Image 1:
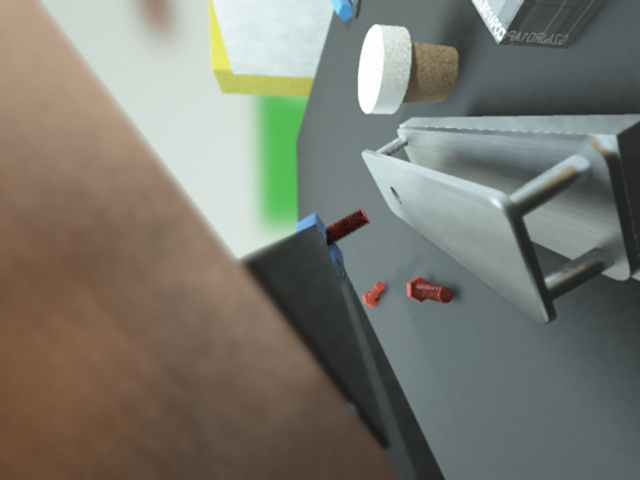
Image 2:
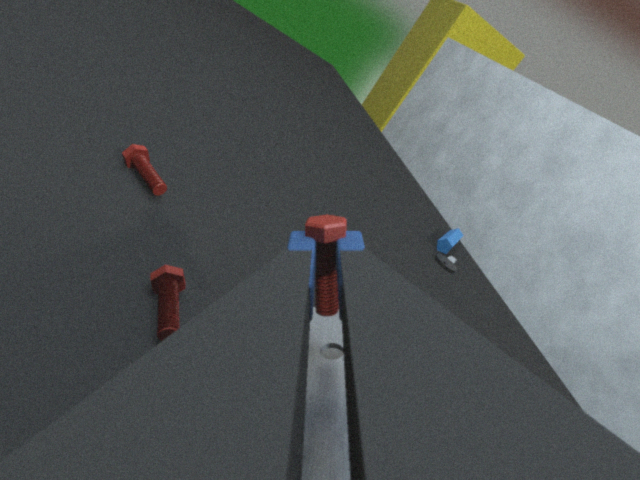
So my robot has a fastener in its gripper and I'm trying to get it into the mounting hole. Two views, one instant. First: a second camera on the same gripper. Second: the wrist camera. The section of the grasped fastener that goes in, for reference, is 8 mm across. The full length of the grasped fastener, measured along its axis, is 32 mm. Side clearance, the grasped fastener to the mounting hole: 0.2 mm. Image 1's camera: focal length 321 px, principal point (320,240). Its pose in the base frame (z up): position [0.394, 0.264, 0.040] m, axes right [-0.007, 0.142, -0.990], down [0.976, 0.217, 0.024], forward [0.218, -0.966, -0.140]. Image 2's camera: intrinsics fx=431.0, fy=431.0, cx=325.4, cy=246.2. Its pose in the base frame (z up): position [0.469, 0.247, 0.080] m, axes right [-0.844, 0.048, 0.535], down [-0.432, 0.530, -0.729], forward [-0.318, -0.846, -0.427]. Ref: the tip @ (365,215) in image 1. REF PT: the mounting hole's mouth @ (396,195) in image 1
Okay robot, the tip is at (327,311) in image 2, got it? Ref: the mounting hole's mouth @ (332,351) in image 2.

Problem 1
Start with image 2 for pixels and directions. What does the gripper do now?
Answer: Swing the fastener's rear end 8.8 degrees to the near side, pivoting on its tip. Move the fastener 2 mm right and 4 mm to the near side. Then guide it straight in.
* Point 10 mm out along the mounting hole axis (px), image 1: (374,208)
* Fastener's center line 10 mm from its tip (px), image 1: (344,227)
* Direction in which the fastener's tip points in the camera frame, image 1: [0.85, -0.48, -0.22]
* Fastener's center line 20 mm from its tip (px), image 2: (326,255)
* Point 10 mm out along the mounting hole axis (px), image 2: (332,327)
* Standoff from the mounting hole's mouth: 14 mm
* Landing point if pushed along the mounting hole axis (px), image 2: (327,343)
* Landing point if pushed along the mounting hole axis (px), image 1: (394,197)
